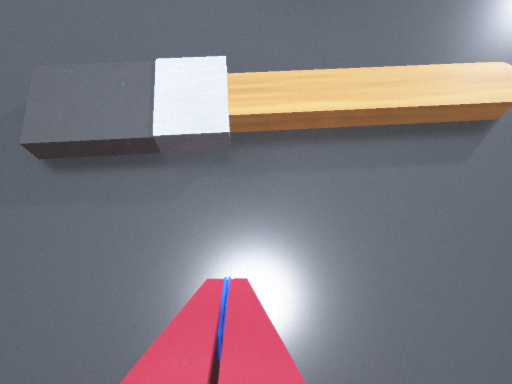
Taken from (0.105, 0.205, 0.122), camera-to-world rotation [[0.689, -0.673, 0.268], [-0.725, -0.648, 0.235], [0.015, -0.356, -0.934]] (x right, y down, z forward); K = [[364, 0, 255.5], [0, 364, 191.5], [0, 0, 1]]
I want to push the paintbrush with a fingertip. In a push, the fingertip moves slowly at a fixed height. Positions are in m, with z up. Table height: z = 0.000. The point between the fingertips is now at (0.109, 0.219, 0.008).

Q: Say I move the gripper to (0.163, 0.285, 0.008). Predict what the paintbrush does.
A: It slides, and turns clockwise by about 20° (seen from above).

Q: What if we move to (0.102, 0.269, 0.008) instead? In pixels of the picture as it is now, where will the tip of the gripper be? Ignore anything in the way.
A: (104, 196)

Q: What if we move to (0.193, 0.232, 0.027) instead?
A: (378, 61)

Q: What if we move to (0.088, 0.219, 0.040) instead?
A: (147, 346)
